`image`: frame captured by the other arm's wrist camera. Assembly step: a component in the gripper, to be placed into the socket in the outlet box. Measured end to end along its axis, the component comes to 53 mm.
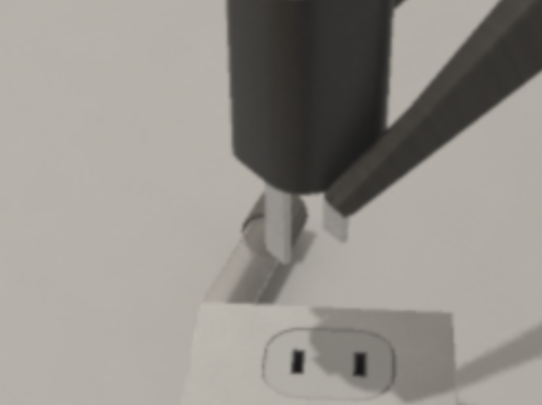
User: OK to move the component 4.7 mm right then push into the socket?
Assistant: Not yet. Tilt the component's upper end 4 degrees toward the camera, pivoting on its tip. Twist it 36 degrees clockwise, as seen from its upper end. Then make that move, and guide it straight in.
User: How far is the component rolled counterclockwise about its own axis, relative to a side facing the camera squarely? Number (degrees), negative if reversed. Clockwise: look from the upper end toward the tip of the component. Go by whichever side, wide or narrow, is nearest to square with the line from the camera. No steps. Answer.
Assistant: 33
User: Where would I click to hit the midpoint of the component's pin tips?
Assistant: (307, 246)
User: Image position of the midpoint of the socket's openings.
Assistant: (328, 363)
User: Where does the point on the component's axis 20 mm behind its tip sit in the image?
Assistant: (307, 150)
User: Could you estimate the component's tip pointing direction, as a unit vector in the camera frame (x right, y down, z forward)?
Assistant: [0.02, 0.78, 0.63]
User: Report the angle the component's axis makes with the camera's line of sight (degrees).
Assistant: 57
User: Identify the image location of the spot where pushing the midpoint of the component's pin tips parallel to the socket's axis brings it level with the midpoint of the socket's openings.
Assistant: (305, 361)
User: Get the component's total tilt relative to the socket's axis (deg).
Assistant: 4
